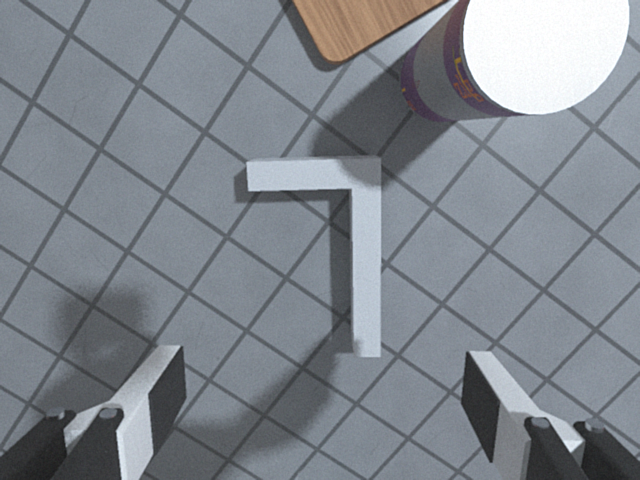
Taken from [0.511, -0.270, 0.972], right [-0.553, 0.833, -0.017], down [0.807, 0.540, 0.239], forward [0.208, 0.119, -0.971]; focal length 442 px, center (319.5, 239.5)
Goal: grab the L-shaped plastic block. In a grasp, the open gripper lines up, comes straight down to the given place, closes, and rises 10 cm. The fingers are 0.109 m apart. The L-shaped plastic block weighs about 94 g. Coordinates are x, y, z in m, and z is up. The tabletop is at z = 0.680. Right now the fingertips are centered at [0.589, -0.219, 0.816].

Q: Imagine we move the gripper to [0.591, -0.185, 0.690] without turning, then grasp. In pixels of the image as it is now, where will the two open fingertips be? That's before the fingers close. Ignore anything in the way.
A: [286, 302] and [446, 304]

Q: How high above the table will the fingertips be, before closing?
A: 0.010 m

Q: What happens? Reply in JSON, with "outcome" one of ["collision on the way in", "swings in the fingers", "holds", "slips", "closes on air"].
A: {"outcome": "holds"}

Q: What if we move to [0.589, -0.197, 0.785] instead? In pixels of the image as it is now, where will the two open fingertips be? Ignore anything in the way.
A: [247, 361] and [481, 366]
